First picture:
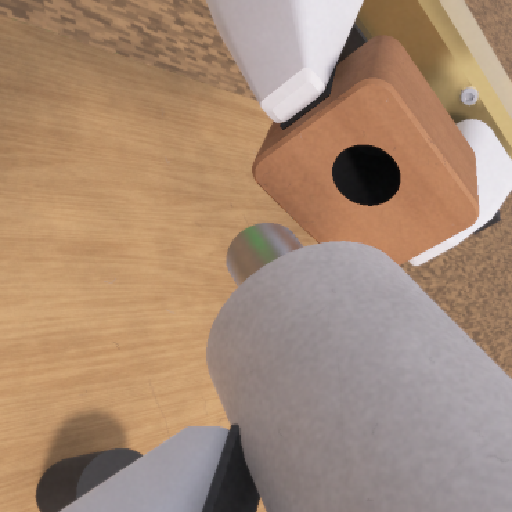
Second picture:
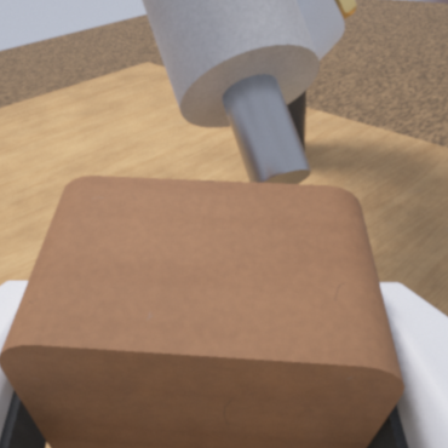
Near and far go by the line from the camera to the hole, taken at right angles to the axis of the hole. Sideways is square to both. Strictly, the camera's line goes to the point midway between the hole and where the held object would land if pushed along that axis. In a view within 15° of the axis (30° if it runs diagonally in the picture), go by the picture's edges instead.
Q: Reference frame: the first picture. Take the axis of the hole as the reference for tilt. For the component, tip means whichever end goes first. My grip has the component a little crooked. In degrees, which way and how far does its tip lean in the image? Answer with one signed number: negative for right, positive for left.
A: 32°

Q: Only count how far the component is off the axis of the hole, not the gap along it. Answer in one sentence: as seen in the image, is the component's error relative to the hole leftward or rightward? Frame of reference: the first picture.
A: Its error is leftward.

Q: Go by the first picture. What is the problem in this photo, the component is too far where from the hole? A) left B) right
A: A

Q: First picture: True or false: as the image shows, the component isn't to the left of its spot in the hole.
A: False
